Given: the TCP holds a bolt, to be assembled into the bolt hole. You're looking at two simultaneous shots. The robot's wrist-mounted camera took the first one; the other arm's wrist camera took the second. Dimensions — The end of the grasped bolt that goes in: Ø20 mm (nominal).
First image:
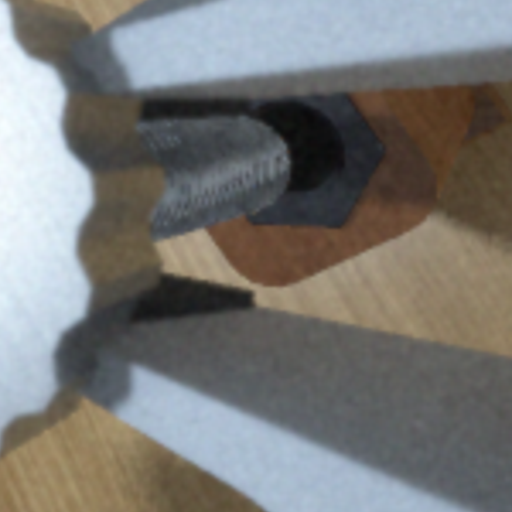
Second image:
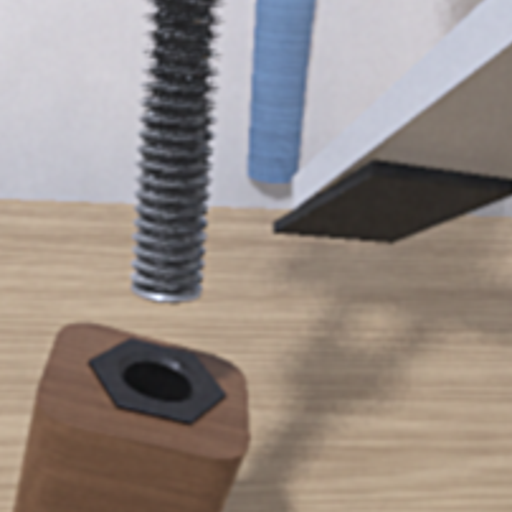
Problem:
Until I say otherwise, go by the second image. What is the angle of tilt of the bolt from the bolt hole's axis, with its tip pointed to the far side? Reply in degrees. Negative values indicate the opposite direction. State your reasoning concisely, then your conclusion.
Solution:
If it were straight, the bolt would be seen about 63° from end-on
It's seen about 72° from end-on
Its rear end leans 72 - 63 = 9° to the far side, so its tip points to the near side
So: -9

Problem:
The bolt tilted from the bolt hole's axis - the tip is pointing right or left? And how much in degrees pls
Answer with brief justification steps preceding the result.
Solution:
Tip at (166, 292)
50 mm back along its center line: (179, 95)
If it were straight, that would be at (219, 110)
The difference has a component of 44.5 px left
At about 4.29 px/mm, that's 44.5 / 4.29 = 10.4 mm
Its rear end leans asin(10.4 / 50) = 12° that way, so its tip points right
So: 12° right
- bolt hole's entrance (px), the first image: (287, 152)
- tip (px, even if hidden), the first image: (242, 165)
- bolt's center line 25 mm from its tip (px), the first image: (203, 170)
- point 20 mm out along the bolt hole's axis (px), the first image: (261, 178)
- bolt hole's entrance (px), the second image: (159, 376)
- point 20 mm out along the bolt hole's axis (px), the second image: (177, 318)
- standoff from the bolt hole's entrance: 26.3 mm
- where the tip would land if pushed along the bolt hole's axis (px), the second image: (143, 370)
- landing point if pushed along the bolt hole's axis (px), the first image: (277, 133)

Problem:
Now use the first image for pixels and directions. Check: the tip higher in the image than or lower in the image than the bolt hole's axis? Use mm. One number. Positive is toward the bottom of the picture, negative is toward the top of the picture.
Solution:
-4.2

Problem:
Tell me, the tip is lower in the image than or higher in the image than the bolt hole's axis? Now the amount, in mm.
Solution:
4.2 mm higher
